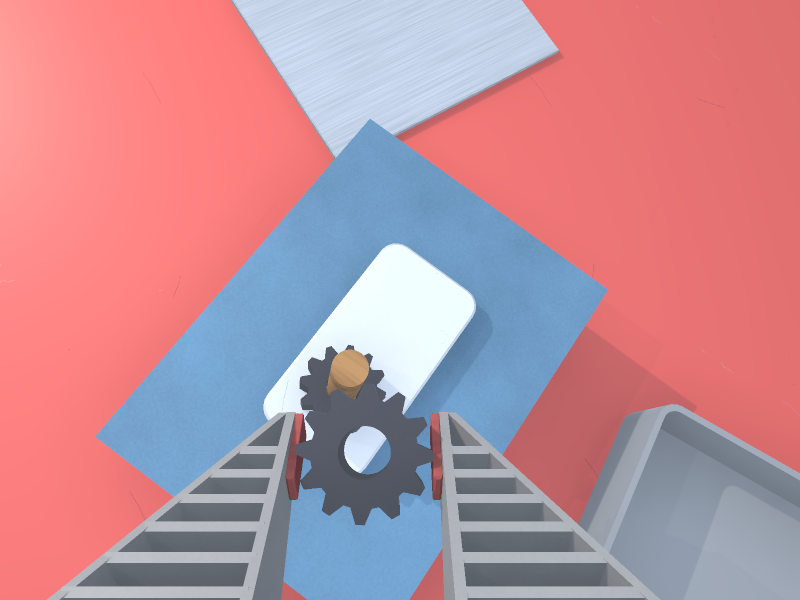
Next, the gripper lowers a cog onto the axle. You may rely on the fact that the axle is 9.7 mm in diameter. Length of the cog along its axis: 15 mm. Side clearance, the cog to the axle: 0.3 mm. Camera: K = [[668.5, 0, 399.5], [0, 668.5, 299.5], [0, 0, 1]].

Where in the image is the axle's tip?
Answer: [350, 368]
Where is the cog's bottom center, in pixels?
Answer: [367, 449]
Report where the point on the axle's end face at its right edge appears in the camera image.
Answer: [368, 368]
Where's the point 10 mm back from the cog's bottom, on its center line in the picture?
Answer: [365, 451]
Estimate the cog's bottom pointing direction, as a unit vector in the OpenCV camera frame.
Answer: [0.00, 0.18, 0.98]
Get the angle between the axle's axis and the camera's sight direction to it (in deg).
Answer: 10 degrees
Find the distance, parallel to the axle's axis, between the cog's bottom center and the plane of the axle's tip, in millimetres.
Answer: Hard to tell from nearly end-on: about 10 to 29 mm. A look from the side would help.
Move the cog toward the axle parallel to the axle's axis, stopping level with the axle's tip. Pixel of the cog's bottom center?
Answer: [359, 454]
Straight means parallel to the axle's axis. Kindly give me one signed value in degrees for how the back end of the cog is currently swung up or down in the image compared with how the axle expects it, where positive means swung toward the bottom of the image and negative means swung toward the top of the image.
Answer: +5°
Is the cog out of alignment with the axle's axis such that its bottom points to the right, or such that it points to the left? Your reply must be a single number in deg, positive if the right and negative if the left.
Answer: 8
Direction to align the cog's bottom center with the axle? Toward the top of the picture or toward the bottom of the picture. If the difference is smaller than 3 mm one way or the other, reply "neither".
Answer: Up
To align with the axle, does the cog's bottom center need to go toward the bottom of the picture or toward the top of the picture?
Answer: Up
